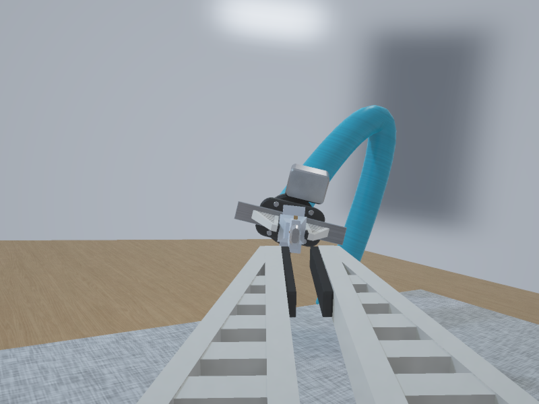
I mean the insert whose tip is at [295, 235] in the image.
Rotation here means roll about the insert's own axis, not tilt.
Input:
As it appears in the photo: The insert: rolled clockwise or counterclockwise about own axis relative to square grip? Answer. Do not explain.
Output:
counterclockwise
